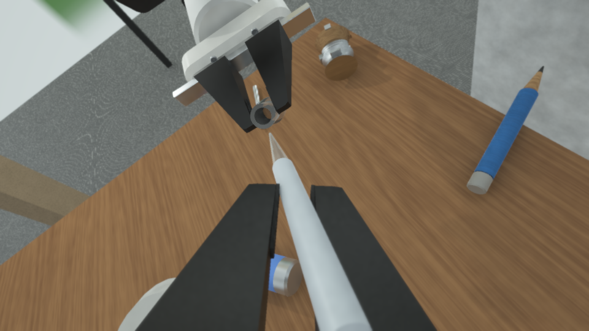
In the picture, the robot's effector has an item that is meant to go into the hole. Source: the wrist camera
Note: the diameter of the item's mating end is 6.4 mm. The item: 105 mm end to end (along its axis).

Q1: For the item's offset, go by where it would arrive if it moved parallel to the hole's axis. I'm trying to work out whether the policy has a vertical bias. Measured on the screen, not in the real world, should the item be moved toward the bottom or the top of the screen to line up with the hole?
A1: Top

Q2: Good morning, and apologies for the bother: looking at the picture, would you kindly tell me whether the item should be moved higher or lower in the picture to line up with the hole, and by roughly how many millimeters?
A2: Higher, by 6.1 mm

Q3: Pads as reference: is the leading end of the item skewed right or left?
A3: left

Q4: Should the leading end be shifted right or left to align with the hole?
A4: left

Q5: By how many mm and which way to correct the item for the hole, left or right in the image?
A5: 6.6 mm left

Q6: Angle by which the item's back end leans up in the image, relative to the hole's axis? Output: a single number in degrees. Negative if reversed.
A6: -9

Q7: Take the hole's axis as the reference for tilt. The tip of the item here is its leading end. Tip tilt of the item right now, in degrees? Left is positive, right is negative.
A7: +12°

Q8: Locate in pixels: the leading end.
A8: (270, 133)

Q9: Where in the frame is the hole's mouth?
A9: (262, 116)

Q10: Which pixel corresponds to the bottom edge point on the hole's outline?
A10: (263, 124)

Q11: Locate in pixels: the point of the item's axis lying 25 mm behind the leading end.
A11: (277, 152)

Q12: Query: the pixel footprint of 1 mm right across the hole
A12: 1.8

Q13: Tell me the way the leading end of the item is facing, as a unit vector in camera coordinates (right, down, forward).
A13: [-0.19, -0.39, 0.90]

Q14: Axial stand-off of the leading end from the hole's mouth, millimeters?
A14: Hard to tell from nearly end-on: about 19 to 37 mm. A side view would help.

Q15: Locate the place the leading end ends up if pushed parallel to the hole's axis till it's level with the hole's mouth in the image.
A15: (274, 127)
